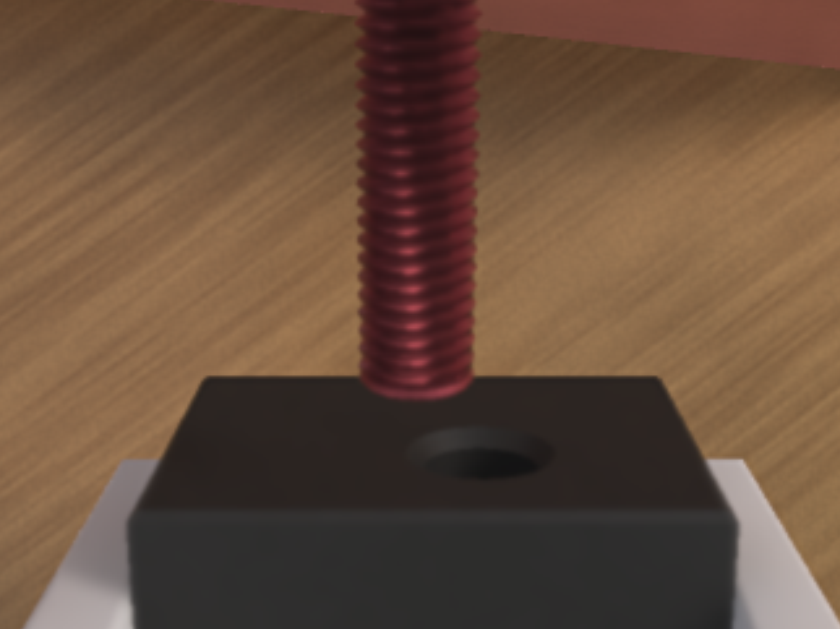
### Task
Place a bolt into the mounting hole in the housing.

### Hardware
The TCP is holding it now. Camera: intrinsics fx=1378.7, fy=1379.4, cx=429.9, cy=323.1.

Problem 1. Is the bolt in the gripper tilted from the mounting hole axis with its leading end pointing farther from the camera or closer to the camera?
Farther
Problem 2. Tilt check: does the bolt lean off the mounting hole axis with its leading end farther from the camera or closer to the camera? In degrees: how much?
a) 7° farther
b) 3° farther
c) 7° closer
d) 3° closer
a
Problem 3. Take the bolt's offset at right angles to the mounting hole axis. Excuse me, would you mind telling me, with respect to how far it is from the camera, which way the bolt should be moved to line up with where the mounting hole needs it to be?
Farther from the camera
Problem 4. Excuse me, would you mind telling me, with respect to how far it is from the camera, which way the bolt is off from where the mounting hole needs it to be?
Too near the camera
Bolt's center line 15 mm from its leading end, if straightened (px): [416, 159]
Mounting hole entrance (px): [481, 452]
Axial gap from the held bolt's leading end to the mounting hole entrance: 9 mm
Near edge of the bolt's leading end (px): [415, 401]
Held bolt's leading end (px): [416, 377]
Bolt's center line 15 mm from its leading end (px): [417, 164]
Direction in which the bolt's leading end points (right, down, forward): [-0.01, 0.93, 0.37]
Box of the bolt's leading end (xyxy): [360, 355, 472, 401]
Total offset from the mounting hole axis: 11 mm
